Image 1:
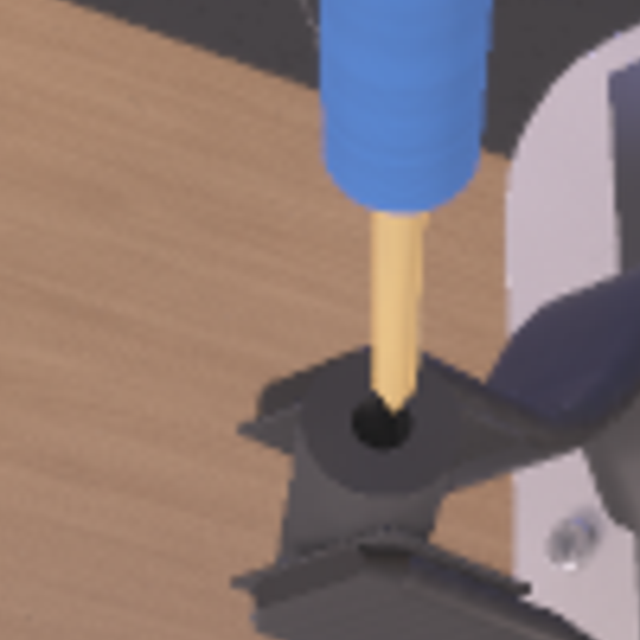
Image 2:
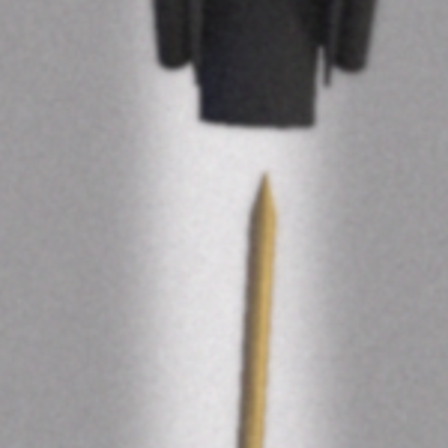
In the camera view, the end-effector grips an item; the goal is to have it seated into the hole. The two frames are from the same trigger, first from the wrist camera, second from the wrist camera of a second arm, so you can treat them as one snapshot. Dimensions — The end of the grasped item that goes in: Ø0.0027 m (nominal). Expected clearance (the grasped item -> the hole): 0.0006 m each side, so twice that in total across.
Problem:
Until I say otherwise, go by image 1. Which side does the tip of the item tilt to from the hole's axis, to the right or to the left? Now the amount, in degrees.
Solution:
6° right
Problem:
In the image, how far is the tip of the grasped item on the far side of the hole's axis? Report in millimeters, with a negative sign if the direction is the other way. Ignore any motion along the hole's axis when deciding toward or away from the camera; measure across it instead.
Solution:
-0.9
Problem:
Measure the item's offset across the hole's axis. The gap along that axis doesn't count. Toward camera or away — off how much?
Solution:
0.9 mm toward the camera.
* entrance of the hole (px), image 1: (382, 422)
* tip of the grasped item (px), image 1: (394, 408)
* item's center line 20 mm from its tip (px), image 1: (398, 244)
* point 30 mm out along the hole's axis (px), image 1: (442, 171)
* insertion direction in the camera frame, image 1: [-0.11, 0.52, 0.85]
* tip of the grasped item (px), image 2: (265, 170)
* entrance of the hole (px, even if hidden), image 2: (256, 123)
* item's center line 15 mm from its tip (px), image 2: (256, 332)
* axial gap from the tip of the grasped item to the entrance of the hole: 4.0 mm
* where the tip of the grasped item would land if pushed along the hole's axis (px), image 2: (267, 124)
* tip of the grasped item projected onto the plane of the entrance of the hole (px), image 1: (386, 436)
